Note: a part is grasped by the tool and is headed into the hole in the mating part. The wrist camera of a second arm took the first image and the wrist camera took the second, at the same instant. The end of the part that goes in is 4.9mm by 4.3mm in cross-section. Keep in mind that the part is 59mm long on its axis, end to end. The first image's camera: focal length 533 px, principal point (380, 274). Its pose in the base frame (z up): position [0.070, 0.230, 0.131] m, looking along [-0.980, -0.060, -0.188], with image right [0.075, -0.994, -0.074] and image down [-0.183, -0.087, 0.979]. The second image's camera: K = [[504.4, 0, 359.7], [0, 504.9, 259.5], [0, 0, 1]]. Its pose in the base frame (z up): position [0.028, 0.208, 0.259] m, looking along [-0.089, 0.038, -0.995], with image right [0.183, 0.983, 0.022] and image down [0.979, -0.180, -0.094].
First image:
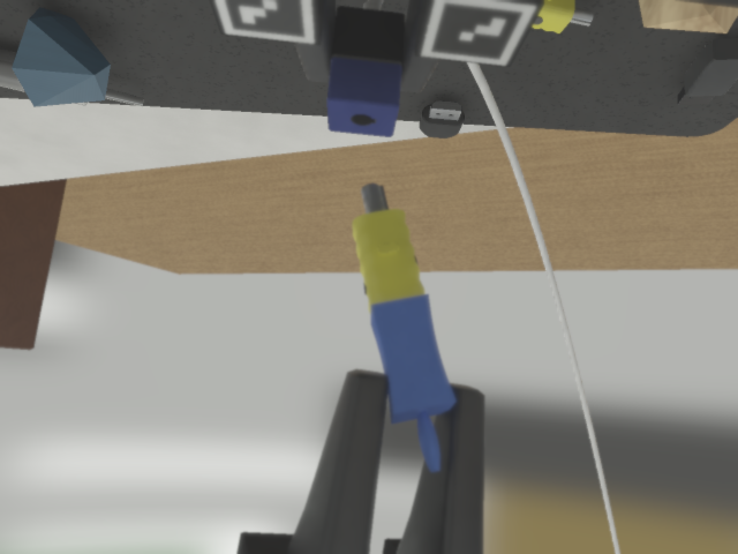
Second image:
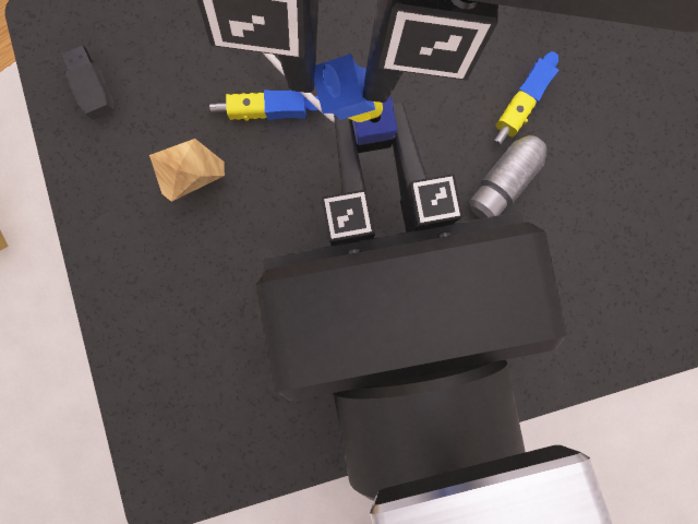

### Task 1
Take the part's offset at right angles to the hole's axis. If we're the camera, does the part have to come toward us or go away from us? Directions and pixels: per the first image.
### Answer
away from us
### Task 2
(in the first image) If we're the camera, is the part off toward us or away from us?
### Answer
toward us
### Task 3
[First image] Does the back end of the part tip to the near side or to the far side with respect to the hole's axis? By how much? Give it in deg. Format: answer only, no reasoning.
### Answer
11° to the near side
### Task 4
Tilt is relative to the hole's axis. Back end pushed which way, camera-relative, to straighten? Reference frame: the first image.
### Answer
Away from the camera.
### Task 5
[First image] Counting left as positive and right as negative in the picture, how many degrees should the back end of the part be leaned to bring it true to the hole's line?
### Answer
15°
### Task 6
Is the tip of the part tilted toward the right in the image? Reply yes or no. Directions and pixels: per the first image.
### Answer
no
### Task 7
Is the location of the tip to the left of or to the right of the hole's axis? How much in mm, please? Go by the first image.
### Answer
3.1 mm right
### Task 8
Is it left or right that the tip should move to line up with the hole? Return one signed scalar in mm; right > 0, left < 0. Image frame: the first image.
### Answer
-3.1
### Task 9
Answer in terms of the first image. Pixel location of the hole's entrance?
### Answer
(361, 120)
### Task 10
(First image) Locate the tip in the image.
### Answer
(370, 188)
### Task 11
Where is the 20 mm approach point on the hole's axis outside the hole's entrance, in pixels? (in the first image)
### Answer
(354, 203)
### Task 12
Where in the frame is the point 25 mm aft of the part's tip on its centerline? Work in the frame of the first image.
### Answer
(394, 294)
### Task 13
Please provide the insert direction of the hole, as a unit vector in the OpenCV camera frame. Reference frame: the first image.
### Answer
[0.07, -0.97, 0.24]
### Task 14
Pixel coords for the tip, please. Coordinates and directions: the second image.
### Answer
(369, 105)
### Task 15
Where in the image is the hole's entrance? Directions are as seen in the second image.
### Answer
(374, 116)
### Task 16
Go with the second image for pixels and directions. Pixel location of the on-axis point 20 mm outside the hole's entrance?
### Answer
(377, 96)
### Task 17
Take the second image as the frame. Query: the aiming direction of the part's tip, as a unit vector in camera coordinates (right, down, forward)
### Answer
[0.19, -0.19, 0.96]
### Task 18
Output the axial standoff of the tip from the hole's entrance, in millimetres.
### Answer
16.7
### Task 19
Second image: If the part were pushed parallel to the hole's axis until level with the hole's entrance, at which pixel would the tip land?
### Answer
(366, 120)
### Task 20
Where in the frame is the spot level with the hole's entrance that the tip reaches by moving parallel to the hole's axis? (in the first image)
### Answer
(375, 118)
